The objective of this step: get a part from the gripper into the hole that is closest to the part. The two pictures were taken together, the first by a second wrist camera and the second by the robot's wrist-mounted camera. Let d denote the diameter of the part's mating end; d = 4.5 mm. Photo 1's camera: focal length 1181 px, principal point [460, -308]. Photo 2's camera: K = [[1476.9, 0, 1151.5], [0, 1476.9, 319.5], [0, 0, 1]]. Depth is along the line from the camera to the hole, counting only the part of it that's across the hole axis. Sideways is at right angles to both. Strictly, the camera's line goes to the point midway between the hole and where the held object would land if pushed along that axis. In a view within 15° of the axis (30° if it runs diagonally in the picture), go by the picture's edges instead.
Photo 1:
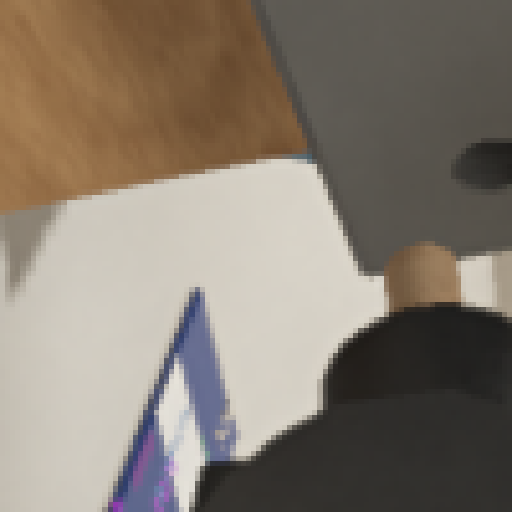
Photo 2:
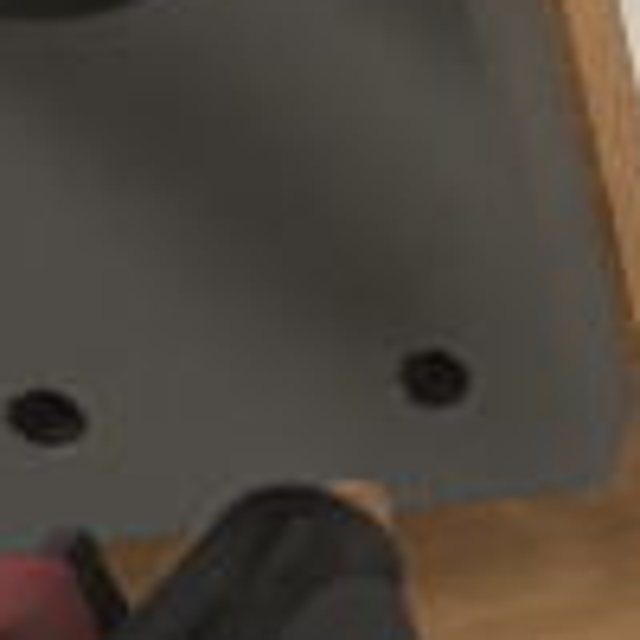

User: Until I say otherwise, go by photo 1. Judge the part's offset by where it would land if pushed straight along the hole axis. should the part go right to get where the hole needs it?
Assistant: yes
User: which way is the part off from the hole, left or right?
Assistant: left
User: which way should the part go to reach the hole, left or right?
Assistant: right
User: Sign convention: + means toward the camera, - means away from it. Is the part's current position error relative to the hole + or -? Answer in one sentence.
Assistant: The error is +.
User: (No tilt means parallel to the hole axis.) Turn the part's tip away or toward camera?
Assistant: toward
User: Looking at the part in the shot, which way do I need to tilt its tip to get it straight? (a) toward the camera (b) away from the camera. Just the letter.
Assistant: a
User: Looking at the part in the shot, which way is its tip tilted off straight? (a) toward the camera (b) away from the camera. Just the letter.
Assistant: b
